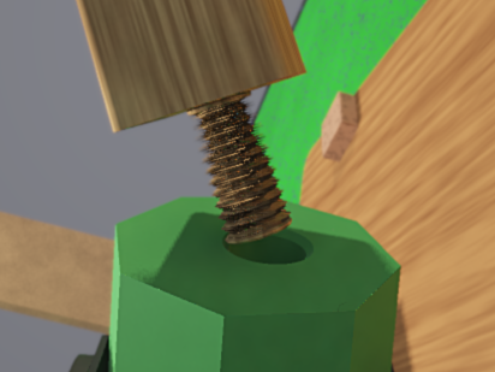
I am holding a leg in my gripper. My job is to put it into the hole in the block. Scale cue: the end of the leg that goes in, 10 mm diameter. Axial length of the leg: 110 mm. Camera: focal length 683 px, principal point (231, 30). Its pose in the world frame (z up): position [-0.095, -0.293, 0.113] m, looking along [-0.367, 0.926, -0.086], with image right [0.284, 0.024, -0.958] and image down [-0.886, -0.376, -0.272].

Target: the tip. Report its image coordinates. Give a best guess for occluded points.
(260, 232)
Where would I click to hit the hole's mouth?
(267, 243)
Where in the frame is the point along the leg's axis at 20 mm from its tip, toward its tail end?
(216, 94)
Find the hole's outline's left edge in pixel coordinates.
(229, 239)
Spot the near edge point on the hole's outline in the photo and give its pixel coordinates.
(266, 260)
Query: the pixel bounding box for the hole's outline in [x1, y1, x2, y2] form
[229, 228, 306, 261]
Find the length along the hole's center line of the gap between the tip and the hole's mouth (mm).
2.1
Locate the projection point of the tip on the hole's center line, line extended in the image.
(269, 229)
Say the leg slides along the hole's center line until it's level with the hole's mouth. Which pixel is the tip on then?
(258, 246)
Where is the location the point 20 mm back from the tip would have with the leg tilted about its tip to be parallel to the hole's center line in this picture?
(270, 90)
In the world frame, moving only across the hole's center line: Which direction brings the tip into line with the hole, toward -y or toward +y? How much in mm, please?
1.1 mm +y
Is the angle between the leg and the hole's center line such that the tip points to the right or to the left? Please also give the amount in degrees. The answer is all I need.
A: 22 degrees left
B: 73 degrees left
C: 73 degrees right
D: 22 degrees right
D
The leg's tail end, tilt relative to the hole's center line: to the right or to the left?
Left
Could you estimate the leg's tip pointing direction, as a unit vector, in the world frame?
[-0.71, -0.45, -0.54]
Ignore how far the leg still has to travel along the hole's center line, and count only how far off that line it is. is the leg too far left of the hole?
yes
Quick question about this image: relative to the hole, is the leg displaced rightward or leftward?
It's displaced leftward.
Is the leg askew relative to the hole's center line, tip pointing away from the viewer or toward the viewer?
Toward
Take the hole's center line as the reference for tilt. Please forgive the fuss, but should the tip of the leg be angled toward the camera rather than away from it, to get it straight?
No
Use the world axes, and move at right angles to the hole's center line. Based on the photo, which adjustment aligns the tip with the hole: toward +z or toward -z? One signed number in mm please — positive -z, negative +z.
1.3
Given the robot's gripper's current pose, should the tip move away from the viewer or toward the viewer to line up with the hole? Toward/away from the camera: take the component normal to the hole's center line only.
Away
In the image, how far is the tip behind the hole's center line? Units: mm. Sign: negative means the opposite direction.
-1.3
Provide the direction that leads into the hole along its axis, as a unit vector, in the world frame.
[-0.94, -0.28, -0.21]
